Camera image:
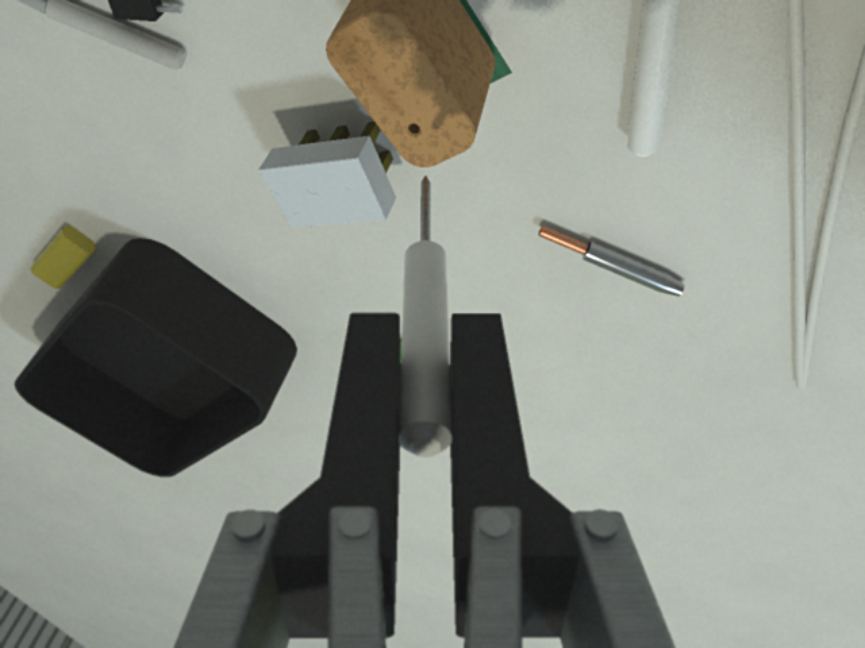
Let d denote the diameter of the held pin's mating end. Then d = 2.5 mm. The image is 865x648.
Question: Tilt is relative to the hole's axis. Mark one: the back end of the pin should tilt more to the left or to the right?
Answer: left
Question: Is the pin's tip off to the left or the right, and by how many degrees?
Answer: The left, 10°
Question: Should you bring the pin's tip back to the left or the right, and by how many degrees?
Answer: The right, 10°
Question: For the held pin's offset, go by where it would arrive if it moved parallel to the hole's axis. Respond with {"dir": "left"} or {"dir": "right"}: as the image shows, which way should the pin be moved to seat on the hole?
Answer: {"dir": "left"}
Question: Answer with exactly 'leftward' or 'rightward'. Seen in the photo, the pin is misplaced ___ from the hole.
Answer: rightward
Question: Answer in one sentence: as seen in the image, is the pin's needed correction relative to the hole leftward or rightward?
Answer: Its needed correction is leftward.
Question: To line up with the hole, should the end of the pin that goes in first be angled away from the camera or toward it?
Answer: toward
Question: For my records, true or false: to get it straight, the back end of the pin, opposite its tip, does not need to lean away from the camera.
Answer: False
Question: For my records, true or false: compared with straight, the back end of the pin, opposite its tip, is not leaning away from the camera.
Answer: True
